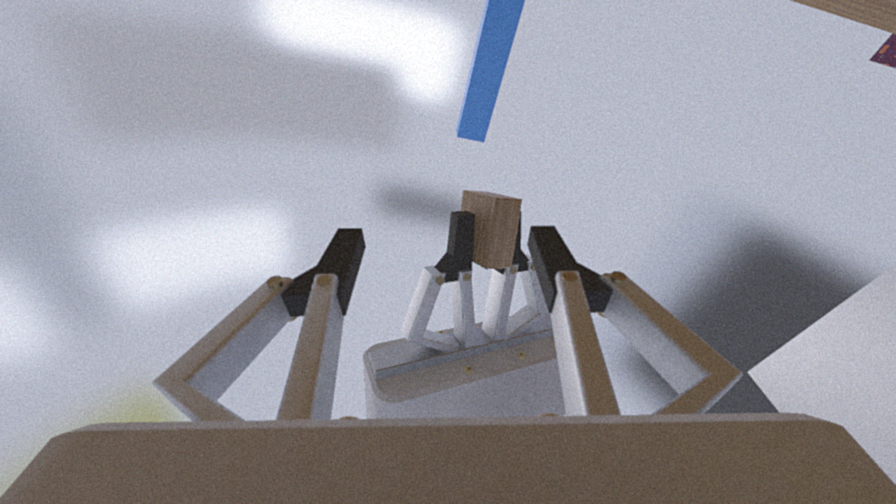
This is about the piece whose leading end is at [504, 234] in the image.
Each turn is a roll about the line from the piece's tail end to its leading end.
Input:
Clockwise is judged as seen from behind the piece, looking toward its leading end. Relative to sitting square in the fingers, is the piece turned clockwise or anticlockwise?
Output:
anticlockwise
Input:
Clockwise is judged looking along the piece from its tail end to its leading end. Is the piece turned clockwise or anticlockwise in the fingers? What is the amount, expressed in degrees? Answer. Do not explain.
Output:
5° anticlockwise
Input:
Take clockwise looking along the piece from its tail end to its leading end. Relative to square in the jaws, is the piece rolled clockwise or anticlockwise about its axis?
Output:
anticlockwise
